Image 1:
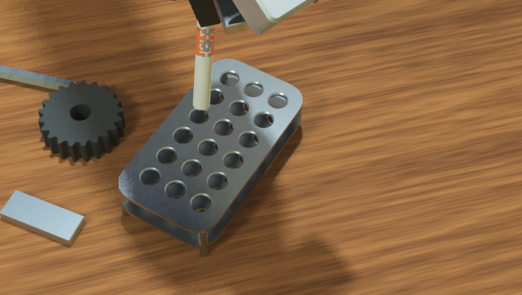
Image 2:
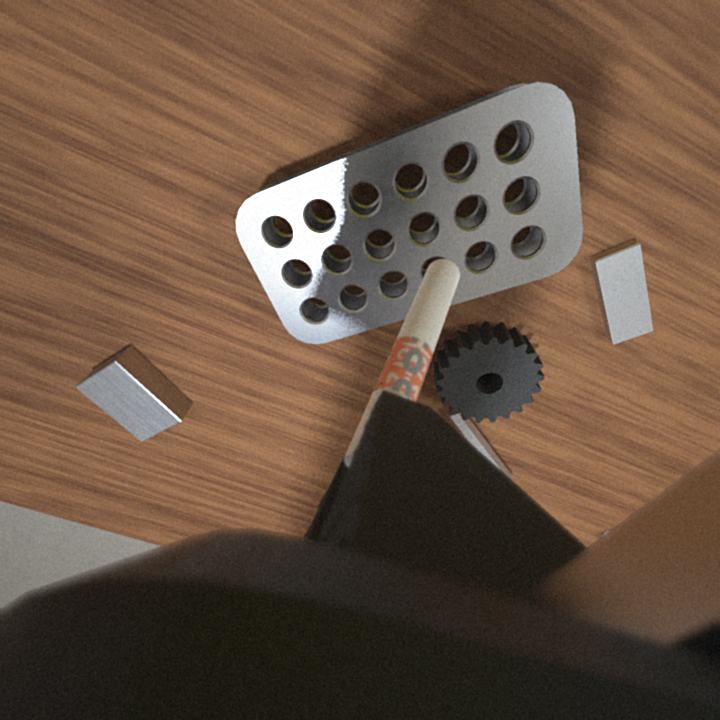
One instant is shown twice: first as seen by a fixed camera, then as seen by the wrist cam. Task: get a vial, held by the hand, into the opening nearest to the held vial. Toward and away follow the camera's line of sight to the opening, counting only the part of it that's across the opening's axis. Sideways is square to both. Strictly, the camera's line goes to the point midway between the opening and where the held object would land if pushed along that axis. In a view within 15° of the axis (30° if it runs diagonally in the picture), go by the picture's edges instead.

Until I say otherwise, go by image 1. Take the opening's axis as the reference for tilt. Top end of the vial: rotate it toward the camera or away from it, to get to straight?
Toward
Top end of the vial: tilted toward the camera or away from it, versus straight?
Away
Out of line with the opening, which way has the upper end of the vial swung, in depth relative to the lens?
Away from the lens
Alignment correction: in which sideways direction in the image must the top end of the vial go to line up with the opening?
Left
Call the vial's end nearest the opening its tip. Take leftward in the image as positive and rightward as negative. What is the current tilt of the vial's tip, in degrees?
5°
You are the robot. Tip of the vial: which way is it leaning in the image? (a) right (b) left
b
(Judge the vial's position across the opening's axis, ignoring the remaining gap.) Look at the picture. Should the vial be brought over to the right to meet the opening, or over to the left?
right
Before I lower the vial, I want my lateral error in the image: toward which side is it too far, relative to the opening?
The left.
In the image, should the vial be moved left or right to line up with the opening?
Right
